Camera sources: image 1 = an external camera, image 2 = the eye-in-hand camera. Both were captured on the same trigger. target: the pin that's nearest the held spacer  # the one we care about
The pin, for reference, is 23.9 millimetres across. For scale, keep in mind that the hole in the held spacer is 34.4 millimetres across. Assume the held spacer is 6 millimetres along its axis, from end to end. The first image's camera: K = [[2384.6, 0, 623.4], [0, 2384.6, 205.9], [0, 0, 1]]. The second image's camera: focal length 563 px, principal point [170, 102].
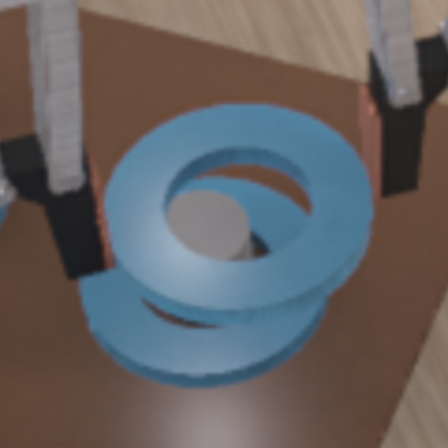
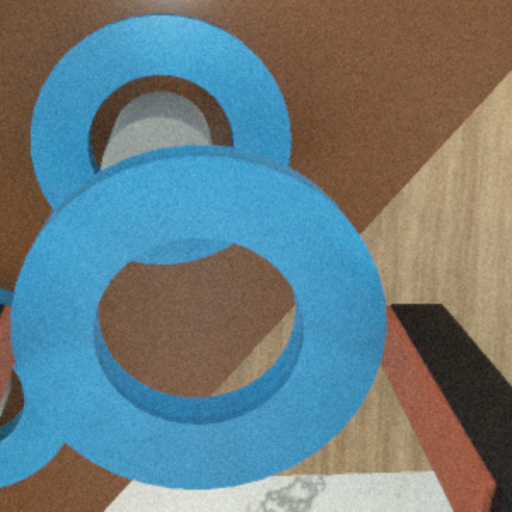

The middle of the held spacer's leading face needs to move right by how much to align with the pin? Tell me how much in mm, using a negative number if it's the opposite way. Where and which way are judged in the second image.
-6.5
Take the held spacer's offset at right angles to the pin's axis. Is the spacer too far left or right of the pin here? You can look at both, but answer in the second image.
right
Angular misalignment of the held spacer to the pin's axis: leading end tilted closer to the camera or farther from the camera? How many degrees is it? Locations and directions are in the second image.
1 degree farther
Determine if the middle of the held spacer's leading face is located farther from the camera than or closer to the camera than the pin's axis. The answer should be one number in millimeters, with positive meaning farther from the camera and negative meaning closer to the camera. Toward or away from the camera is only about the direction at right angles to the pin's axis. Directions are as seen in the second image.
17.7
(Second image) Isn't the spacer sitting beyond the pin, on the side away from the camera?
Yes
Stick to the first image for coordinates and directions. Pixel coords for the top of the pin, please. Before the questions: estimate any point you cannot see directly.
[199, 228]
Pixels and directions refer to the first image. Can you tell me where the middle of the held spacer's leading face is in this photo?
[240, 220]
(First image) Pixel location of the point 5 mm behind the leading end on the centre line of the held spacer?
[238, 206]
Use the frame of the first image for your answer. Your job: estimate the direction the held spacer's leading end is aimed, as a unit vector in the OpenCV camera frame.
[-0.05, 0.63, 0.77]
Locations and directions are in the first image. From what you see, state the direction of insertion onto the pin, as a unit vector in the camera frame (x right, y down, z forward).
[-0.06, 0.62, 0.78]
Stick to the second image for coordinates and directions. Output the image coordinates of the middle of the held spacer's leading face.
[196, 312]
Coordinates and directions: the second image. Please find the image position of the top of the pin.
[159, 173]
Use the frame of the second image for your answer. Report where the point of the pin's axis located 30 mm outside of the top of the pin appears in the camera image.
[155, 243]
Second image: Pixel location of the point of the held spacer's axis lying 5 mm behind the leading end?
[198, 330]
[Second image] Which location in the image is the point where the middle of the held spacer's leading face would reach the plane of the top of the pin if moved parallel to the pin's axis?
[192, 251]
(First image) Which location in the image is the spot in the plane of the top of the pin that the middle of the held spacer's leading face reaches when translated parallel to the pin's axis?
[246, 276]
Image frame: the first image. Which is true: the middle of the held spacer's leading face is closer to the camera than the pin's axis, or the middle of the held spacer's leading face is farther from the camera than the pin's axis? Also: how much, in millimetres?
16.1 mm closer
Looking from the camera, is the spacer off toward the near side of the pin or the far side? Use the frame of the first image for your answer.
Near side
